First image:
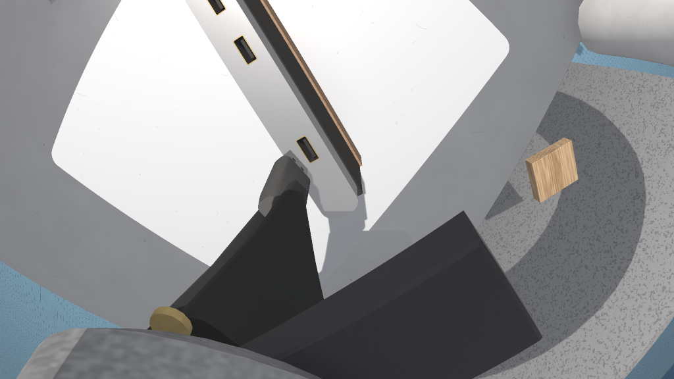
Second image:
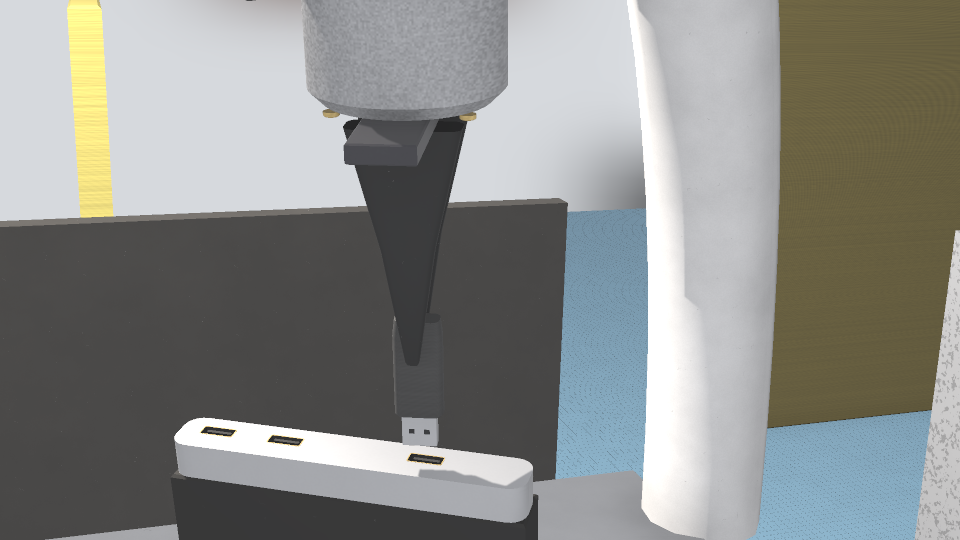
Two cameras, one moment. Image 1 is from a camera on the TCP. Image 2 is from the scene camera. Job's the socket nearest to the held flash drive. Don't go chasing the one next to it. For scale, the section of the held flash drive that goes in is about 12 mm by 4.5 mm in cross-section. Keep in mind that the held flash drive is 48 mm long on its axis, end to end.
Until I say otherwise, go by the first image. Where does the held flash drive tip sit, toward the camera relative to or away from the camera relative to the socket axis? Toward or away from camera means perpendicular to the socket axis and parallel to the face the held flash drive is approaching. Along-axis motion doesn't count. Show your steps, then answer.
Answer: The first image: leading end at [295, 162], socket at [307, 149]
The second image: leading end at [420, 442], socket at [425, 459]
Let g be the gap along the axis, d the offset away from the first image's camera, and s the offset to the right in the first image
s ≈ -3.4 mm
In the first image it looks 6.9 mm out along the axis: 0.34 g + 0.94 d + 0.03 s = 6.9
In the second image it looks 5.7 mm out along the axis: 0.85 g - 0.49 d + 0.21 s = 5.7
Solving: g = 9.8 mm, d = 3.9 mm
Final answer: Away
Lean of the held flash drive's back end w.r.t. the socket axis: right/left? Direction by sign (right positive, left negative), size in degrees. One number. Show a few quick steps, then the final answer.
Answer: Leading end at [295, 162]
10 mm back along its center line: [292, 171]
If it were straight, that would be at [292, 171]
The difference has a component of 0.3 px right
At about 2.43 px/mm, that's 0.3 / 2.43 = 0.1 mm
Its back end leans asin(0.1 / 10) = 1° that way, so its leading end points left
Final answer: 1
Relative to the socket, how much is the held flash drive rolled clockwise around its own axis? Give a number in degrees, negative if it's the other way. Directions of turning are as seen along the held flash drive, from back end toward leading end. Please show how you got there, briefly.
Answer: Across its leading end, its midline runs from [286, 152] to [304, 172]
Matched to the socket, that would run from [288, 151] to [302, 173]
So it's rolled about 9° counterclockwise
Final answer: -9
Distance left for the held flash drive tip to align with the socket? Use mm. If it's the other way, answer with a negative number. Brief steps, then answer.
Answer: Leading end at [295, 162], socket at [307, 149]
Gap along the axis ≈ 9.9 mm
Pushed straight in, it lands at [298, 155]
Its miss has a component of 7.4 px left
Scale that way ≈ 2.17 px/mm
Offset = 7.4 / 2.17 = 3.4 mm
Final answer: -3.4
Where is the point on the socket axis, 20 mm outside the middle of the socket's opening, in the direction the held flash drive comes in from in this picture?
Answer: [303, 165]
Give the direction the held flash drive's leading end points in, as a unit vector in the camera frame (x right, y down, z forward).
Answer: [0.00, -0.43, 0.90]
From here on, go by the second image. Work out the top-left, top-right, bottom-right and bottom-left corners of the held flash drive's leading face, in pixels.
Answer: [404, 438], [438, 440], [437, 446], [402, 445]
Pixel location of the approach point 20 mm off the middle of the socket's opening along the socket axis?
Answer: [423, 409]
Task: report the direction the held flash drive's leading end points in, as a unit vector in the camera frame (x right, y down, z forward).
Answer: [0.00, 0.92, 0.39]
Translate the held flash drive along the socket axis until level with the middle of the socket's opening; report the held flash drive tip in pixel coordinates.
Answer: [421, 467]
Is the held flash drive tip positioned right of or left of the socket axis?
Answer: Left
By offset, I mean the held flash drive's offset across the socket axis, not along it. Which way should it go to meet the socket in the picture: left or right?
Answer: Right
